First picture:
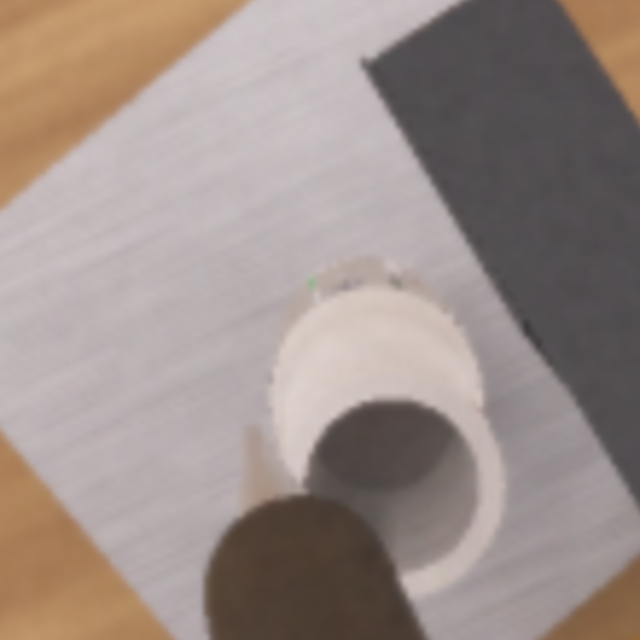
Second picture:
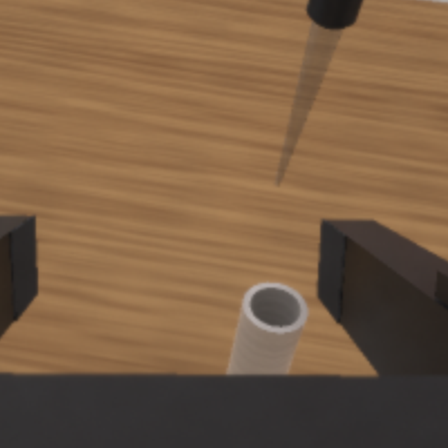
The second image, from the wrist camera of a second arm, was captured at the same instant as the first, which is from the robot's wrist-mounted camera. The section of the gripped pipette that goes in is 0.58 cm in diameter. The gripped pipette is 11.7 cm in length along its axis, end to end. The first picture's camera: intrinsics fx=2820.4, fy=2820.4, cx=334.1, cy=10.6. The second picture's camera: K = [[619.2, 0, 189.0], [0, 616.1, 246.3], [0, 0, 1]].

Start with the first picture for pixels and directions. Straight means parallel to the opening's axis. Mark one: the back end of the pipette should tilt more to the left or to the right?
left

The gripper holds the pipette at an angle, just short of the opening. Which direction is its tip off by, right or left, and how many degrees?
Left, 4.5 degrees

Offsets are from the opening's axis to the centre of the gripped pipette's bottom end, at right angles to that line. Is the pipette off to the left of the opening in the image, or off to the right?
It's off to the left.

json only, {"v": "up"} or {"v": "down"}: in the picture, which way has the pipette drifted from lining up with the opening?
{"v": "up"}

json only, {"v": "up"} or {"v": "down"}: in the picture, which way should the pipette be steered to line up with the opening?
{"v": "down"}

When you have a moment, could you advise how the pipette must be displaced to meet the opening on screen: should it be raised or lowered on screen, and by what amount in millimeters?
Lowered, 7.4 mm

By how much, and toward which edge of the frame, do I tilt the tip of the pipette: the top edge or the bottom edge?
3.0° toward the bottom edge
